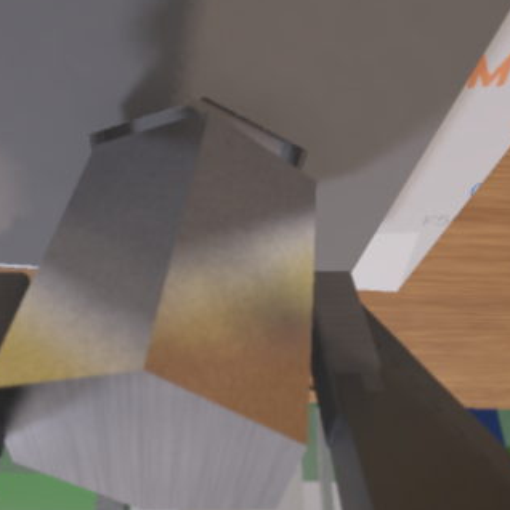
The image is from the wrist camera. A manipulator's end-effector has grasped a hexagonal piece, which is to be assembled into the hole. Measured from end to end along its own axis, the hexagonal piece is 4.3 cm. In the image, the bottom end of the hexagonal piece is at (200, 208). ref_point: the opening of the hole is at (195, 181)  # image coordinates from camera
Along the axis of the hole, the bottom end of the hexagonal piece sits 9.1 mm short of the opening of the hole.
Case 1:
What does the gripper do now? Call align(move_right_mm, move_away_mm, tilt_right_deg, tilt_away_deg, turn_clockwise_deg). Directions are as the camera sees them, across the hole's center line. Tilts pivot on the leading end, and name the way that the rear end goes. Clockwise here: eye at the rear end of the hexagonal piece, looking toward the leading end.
align(-1.1, 4.2, 8, 10, 1)
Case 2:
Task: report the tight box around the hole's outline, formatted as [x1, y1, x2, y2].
[95, 105, 299, 236]
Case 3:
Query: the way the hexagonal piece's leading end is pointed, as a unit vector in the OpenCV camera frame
[0.14, -0.70, 0.70]
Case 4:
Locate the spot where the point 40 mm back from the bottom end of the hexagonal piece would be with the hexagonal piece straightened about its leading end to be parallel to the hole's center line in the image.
(189, 455)
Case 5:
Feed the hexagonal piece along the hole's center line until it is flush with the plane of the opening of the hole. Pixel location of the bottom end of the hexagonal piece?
(202, 167)
